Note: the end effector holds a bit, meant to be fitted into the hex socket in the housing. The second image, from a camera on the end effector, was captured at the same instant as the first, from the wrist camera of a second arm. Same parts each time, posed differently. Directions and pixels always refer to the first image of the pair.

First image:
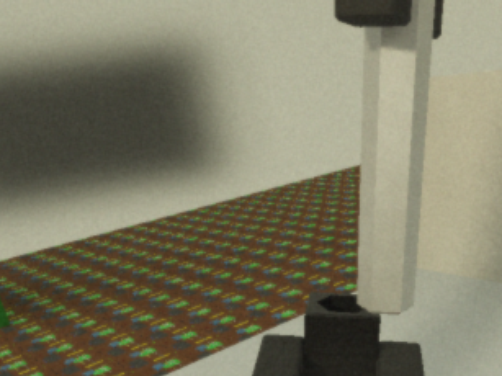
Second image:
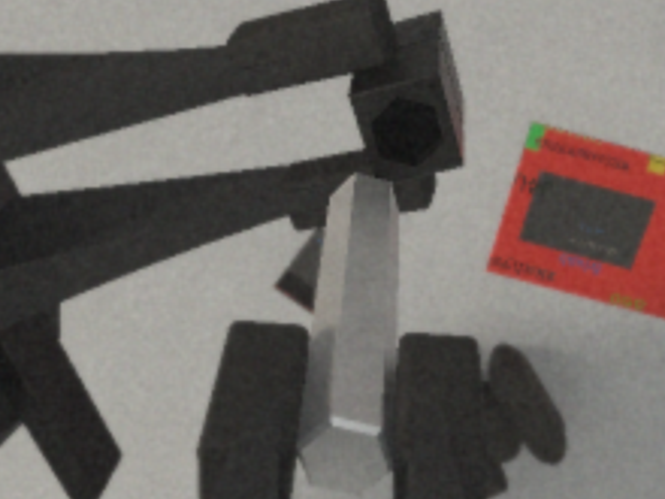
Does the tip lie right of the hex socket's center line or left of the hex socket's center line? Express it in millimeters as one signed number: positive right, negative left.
7.4
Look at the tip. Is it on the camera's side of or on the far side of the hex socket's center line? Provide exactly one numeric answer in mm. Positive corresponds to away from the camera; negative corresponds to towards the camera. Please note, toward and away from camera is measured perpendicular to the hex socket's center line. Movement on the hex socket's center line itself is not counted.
-7.5
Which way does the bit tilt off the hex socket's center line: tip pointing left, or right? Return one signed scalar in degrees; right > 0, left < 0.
2
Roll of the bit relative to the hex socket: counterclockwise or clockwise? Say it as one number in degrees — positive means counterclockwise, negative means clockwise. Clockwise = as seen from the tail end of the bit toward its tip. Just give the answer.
-1

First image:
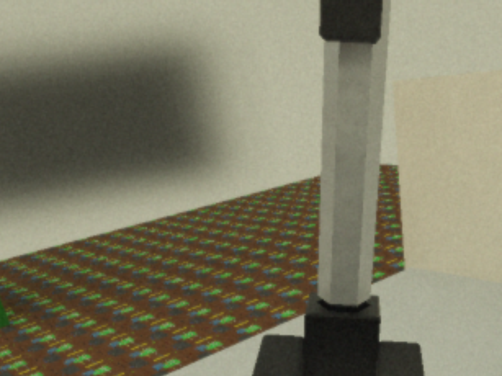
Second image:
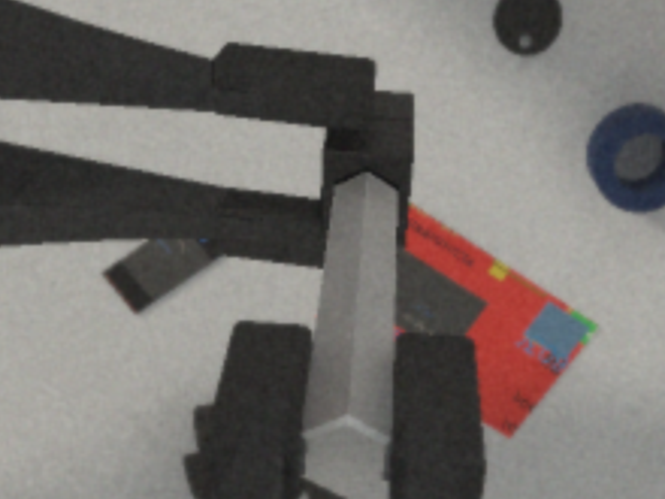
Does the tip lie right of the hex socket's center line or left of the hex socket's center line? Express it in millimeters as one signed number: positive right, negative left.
0.0
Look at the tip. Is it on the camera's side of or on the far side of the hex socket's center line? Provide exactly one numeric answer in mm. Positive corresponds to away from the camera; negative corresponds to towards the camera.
0.0
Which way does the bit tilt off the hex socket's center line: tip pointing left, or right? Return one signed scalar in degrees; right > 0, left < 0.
0
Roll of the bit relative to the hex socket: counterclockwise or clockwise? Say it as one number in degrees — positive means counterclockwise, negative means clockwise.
0
